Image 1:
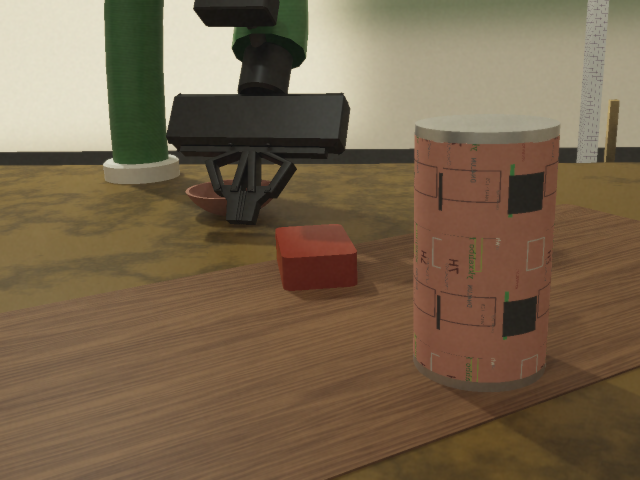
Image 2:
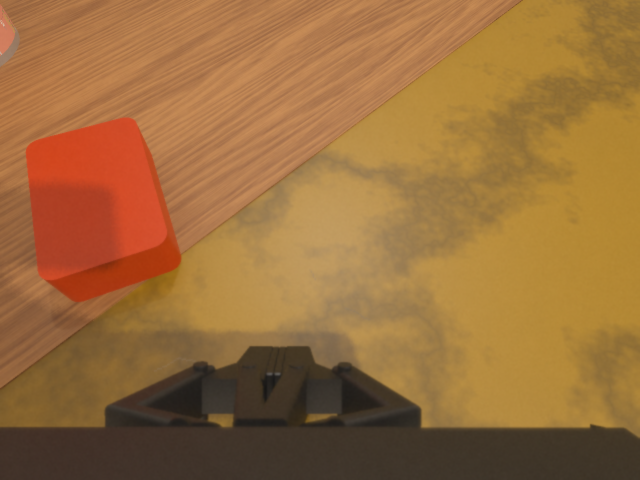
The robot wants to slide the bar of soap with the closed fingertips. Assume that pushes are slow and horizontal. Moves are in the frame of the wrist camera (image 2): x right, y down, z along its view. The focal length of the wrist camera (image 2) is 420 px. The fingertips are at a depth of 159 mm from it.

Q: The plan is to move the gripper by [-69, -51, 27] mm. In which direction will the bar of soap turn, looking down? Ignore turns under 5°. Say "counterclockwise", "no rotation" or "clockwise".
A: no rotation

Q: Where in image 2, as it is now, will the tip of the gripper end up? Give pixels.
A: [131, 227]
